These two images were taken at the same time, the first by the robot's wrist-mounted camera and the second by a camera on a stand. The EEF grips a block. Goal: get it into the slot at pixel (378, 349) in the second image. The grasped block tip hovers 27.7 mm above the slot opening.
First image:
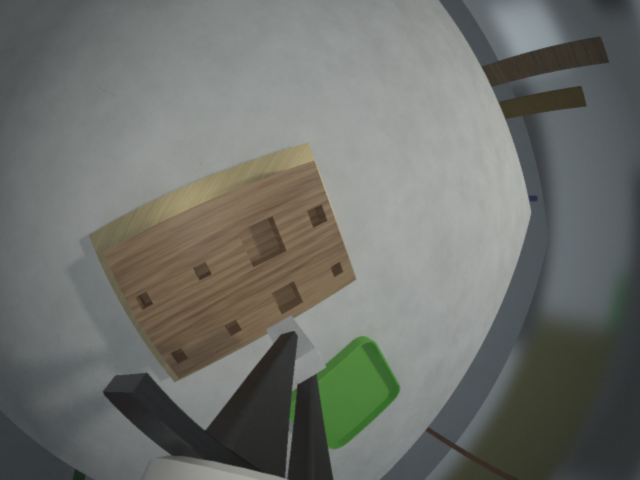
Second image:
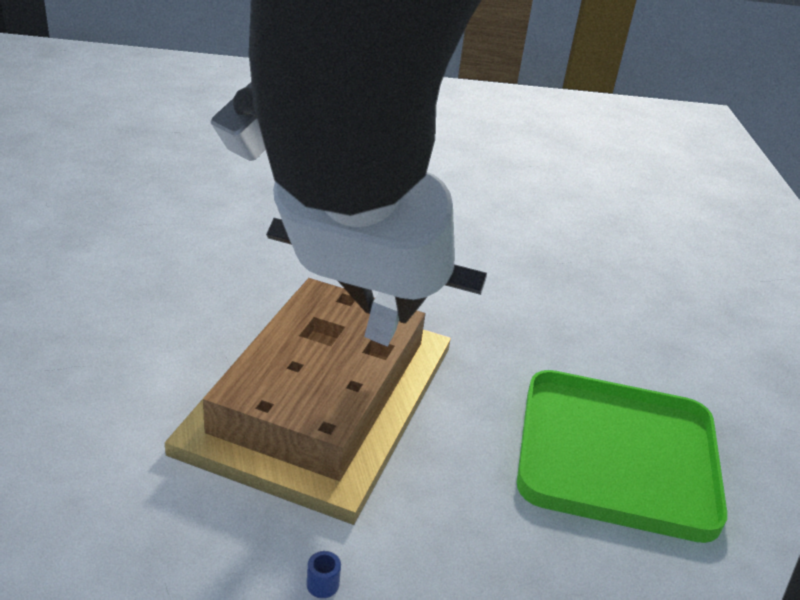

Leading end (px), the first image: (284, 332)
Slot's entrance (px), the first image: (287, 297)
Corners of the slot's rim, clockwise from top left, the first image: (271, 293), (293, 280), (303, 302), (281, 314)
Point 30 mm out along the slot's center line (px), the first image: (306, 312)
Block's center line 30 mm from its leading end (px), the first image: (304, 363)
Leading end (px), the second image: (380, 333)
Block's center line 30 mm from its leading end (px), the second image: (389, 301)
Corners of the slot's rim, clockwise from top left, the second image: (371, 338), (395, 345), (385, 360), (361, 352)
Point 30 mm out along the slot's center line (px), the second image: (382, 315)
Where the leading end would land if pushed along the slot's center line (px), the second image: (376, 365)
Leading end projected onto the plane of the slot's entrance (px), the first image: (270, 316)

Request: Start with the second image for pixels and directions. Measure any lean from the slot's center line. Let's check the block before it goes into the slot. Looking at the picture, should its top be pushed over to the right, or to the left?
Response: Left

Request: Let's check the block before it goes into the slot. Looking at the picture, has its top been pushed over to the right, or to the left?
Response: Right

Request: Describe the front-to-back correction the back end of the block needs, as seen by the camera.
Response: Leaning away from the camera

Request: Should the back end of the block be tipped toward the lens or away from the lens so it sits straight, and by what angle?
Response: Away from the lens, 7°

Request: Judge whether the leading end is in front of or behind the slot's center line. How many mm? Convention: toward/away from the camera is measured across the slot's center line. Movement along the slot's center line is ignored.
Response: In front, 17.8 mm

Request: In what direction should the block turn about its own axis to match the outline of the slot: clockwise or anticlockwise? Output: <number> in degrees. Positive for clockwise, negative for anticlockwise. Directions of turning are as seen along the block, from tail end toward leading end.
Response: 2

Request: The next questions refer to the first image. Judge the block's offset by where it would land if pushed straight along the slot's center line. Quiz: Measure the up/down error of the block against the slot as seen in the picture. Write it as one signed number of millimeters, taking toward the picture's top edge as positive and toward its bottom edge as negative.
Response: -11.5 mm

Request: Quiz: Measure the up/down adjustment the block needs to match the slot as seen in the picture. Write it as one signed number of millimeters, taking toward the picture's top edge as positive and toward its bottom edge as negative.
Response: +11.5 mm
